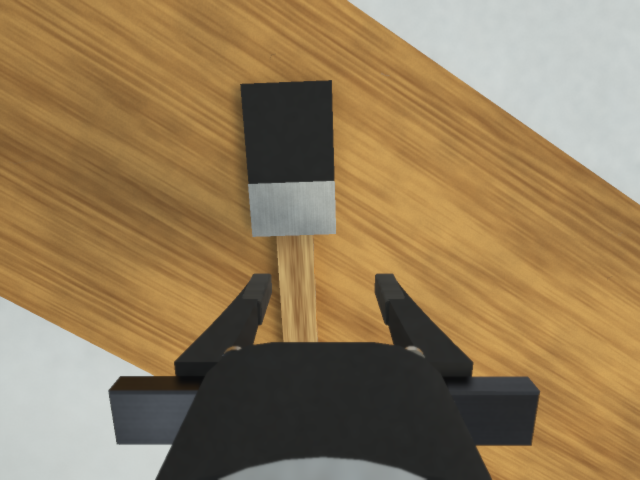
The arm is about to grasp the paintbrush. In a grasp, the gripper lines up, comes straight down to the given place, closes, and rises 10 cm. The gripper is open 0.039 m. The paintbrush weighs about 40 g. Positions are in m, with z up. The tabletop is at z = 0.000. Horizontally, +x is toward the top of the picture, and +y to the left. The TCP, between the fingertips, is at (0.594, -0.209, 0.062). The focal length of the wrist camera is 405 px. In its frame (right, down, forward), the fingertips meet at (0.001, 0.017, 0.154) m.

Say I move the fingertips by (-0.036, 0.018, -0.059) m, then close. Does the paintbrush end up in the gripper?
Yes

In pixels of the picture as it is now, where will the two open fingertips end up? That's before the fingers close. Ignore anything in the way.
(253, 306) and (325, 306)

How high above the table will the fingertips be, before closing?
0.003 m

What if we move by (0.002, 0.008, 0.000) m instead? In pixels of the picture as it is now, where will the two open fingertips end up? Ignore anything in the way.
(250, 278) and (353, 278)

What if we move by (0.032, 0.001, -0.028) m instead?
(276, 190) and (367, 190)

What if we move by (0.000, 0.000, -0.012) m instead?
(275, 273) and (371, 273)

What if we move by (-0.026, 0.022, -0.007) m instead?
(222, 336) and (316, 336)
